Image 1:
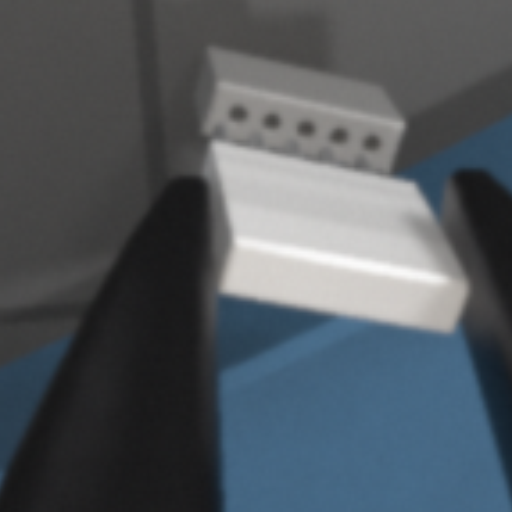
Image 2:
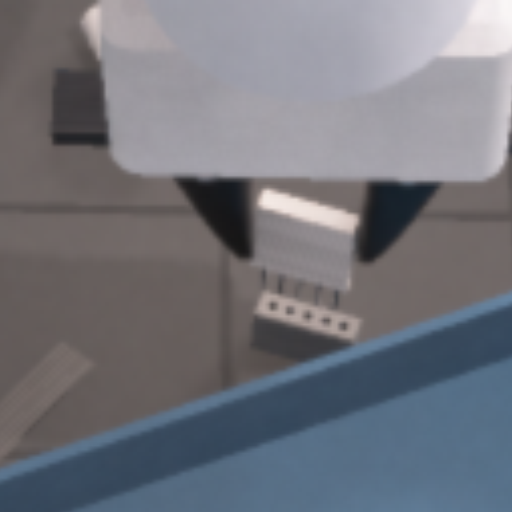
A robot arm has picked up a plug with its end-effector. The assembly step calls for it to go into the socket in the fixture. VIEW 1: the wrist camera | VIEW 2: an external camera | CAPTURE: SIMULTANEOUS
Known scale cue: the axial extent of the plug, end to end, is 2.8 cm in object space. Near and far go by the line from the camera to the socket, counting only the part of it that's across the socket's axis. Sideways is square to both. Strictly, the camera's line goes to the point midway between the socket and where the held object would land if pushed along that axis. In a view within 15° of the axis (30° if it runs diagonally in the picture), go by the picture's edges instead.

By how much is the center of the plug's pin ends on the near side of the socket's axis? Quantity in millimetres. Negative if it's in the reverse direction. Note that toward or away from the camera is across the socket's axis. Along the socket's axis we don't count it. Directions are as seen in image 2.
0

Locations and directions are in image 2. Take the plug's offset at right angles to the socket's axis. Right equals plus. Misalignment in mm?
-2 mm

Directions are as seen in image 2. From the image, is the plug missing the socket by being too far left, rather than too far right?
Yes

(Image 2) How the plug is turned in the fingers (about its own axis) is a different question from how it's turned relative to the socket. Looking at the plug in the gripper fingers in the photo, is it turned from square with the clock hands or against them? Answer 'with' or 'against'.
with

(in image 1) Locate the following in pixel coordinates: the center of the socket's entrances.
(305, 130)

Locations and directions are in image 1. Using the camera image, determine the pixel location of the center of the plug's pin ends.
(291, 145)

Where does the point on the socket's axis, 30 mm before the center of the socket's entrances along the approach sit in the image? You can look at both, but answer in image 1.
(370, 277)

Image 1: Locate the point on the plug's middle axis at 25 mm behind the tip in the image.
(342, 272)

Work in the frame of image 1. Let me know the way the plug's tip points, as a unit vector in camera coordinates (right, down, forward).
[-0.07, -0.34, 0.94]

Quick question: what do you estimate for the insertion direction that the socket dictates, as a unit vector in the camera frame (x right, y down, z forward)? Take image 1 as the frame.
[-0.07, -0.34, 0.94]

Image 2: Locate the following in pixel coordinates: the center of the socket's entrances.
(308, 315)

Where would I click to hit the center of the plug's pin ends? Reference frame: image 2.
(298, 297)

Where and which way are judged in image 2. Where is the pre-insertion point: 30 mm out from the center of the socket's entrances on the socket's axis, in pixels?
(319, 222)

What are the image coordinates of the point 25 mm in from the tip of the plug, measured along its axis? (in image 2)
(307, 219)

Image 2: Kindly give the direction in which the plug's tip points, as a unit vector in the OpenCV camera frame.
[0.00, 0.58, 0.82]

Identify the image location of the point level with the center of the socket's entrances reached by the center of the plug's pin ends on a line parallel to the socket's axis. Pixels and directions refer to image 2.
(296, 312)

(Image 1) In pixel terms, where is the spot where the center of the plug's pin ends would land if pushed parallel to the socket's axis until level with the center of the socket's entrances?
(283, 126)
